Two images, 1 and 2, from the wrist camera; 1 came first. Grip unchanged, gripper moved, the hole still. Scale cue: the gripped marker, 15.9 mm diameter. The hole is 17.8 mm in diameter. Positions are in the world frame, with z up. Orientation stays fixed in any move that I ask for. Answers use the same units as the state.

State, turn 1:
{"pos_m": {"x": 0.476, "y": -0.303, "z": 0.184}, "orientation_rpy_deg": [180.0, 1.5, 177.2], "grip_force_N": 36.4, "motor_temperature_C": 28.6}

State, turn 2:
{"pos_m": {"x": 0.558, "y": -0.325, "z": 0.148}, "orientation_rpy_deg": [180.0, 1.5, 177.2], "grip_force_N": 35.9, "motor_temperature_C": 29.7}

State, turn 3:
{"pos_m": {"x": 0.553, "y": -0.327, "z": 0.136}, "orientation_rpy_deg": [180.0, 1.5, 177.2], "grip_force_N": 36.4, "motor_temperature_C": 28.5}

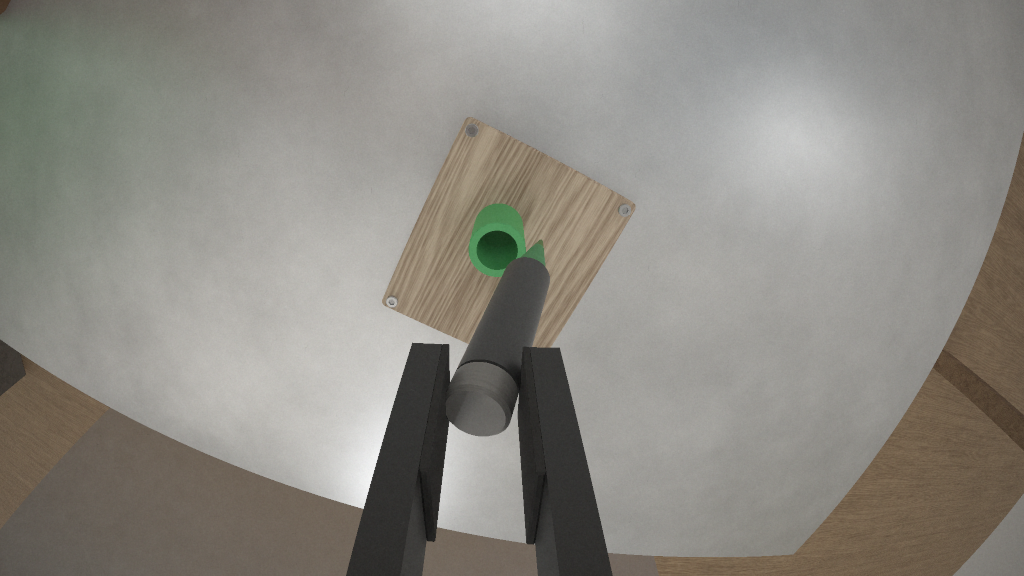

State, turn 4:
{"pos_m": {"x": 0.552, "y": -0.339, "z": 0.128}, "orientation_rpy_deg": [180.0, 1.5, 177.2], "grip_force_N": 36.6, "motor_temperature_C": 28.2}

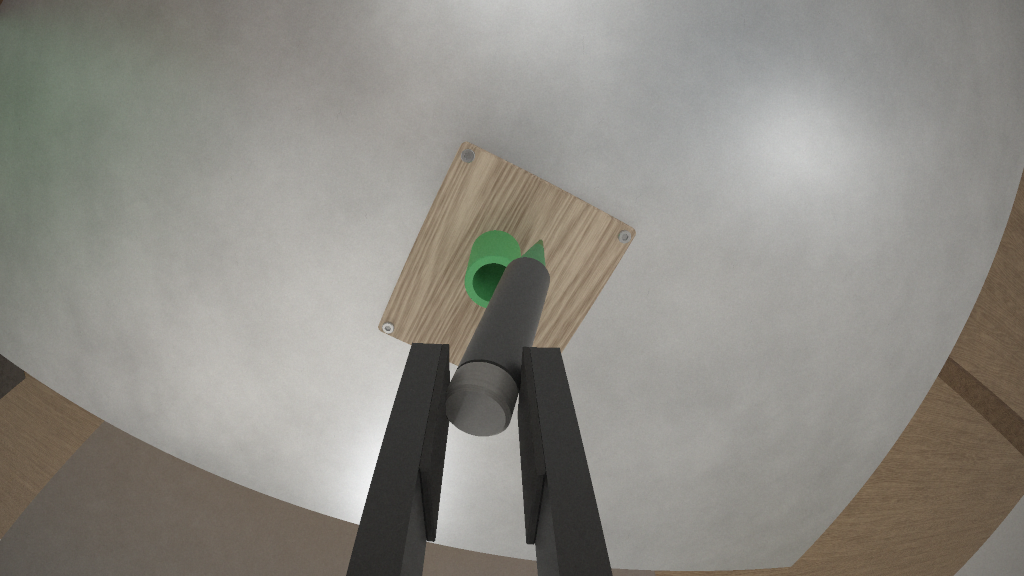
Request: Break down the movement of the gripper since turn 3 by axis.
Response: {"x": -0.001, "y": -0.012, "z": -0.008}

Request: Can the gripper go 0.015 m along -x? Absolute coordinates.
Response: {"x": 0.537, "y": -0.339, "z": 0.128}
